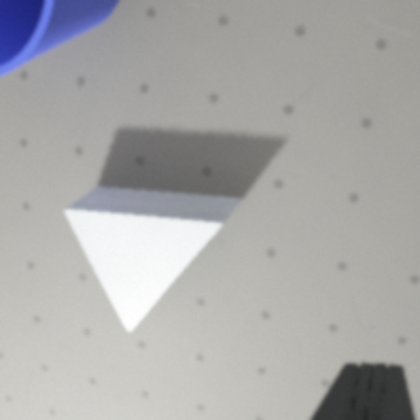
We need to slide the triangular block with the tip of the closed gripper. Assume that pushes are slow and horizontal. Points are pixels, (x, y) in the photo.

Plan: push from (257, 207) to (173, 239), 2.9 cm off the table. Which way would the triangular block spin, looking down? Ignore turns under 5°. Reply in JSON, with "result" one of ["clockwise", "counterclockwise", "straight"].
{"result": "straight"}
